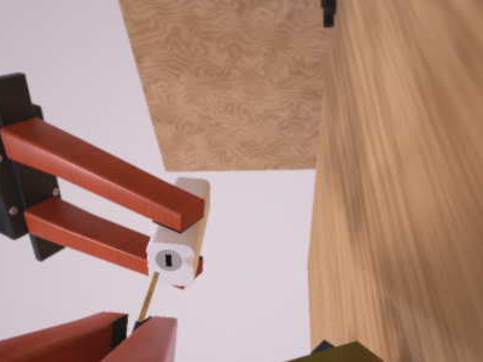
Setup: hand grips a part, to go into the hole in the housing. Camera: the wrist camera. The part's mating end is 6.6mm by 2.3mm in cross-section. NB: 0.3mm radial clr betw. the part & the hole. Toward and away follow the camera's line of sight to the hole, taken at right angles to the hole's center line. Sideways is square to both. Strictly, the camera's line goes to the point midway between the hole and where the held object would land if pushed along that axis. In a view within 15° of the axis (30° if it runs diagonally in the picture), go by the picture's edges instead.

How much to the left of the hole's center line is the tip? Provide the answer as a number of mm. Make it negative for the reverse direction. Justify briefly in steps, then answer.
Tip at (156, 273), hole at (168, 260)
Gap along the axis ≈ 11.3 mm
Pushed straight in, it lands at (161, 258)
Its miss has a component of 7.1 px to the left
Scale that way ≈ 2.19 px/mm
Offset = 7.1 / 2.19 = 3.2 mm
So: 3.2

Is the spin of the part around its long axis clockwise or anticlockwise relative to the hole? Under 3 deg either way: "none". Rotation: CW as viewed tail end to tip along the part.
clockwise

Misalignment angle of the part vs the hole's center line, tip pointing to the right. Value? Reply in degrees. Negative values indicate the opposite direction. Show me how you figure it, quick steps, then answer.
Tip at (156, 273)
20 mm back along its center line: (146, 305)
If it were straight, that would be at (146, 305)
The difference has a component of 0.0 px to the left
At about 2.53 px/mm, that's 0.0 / 2.53 = 0.0 mm
Its tail end leans asin(0.0 / 20) = 0° that way
So: 0

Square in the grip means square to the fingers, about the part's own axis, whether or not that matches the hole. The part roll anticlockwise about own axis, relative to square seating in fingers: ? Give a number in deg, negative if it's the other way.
-18

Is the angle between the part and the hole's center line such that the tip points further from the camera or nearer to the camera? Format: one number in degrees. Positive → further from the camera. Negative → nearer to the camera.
0

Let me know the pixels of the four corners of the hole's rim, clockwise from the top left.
(165, 254), (171, 254), (171, 266), (165, 266)

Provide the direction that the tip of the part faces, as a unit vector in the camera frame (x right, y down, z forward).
[0.06, -0.60, 0.79]

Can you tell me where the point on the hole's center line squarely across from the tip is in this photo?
(163, 275)
